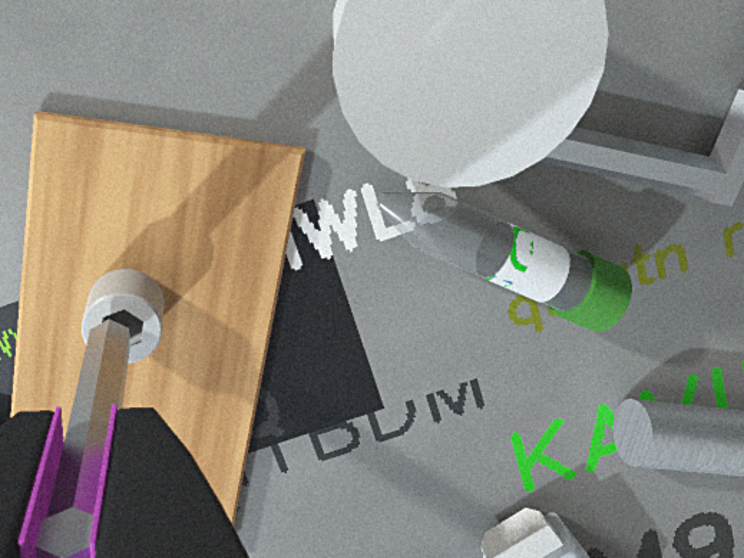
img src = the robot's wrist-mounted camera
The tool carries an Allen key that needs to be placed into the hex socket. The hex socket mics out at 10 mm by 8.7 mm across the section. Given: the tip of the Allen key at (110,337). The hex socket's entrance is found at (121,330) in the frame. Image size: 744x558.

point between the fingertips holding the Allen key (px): (88,433)
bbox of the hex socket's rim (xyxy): [100, 310, 143, 349]
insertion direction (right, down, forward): [-0.06, -0.32, 0.94]
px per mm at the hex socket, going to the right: 4.8
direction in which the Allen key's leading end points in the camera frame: [-0.06, -0.33, 0.94]
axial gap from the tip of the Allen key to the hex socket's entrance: 3.5 mm
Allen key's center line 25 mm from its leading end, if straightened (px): (96,410)
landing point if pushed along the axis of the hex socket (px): (112,328)
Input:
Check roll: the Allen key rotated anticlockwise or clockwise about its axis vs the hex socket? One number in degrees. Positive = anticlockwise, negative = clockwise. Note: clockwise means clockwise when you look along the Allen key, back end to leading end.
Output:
9
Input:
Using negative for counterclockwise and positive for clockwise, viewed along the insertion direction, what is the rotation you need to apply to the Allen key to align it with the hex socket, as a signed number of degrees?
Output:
+9°
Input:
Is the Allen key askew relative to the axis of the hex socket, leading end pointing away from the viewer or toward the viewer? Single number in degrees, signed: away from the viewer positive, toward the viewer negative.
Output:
0
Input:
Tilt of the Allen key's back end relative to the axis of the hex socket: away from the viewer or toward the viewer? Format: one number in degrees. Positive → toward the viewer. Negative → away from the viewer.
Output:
0
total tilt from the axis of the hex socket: 1 degree
